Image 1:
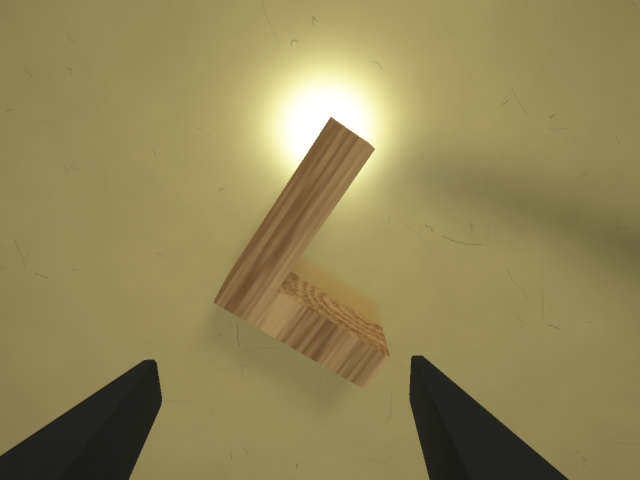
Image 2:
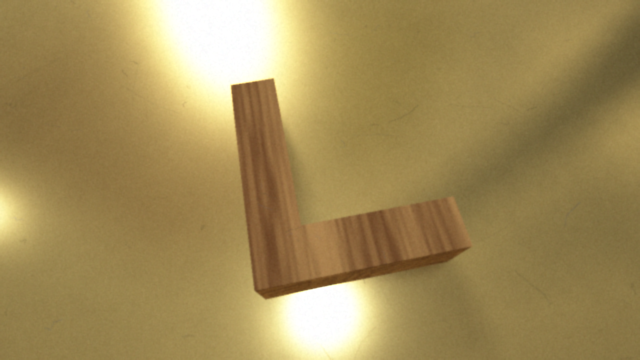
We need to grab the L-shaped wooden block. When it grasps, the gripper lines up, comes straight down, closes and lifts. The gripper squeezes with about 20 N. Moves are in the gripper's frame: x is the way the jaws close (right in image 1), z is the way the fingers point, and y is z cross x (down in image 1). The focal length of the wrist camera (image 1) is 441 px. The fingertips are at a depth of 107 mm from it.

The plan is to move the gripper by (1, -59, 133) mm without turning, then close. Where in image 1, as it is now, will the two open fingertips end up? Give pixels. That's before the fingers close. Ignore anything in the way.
(240, 111) and (364, 108)

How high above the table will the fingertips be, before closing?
17 mm

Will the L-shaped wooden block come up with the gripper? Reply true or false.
false

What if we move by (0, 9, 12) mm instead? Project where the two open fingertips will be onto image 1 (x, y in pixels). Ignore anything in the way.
(178, 382) and (400, 379)

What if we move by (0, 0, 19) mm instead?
(182, 339) and (397, 336)

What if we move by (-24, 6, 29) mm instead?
(116, 341) and (313, 338)

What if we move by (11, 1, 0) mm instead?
(205, 382) and (456, 379)
